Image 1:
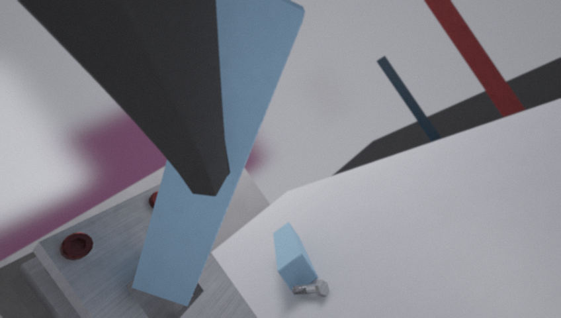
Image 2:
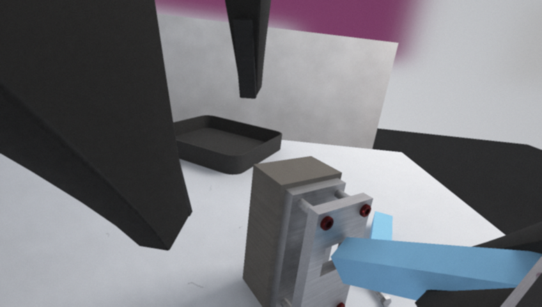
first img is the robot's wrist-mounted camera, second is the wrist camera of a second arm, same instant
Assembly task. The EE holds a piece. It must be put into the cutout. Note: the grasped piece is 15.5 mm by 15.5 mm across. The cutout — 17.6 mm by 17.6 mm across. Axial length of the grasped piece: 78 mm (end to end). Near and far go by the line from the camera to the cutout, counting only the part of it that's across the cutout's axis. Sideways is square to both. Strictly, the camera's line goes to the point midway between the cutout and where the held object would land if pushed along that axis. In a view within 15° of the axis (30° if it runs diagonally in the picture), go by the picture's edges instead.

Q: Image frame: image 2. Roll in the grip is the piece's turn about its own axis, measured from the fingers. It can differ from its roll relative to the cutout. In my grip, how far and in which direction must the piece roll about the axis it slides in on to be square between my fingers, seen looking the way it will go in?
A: 2.4° clockwise
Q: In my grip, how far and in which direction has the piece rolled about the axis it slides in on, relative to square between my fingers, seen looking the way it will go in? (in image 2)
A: 2.4° counterclockwise
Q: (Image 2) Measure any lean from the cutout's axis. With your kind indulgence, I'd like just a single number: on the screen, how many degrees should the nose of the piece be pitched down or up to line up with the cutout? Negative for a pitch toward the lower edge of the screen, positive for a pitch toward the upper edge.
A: +25.3°
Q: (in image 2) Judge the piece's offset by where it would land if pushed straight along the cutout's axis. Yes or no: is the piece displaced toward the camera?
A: Yes
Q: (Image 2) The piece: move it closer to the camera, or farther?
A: Farther
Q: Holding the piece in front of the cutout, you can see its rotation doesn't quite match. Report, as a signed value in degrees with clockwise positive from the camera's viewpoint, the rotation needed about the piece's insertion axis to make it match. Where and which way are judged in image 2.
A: +18.8 degrees
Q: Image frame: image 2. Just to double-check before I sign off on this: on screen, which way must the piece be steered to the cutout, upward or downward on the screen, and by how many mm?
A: Downward, 2 mm
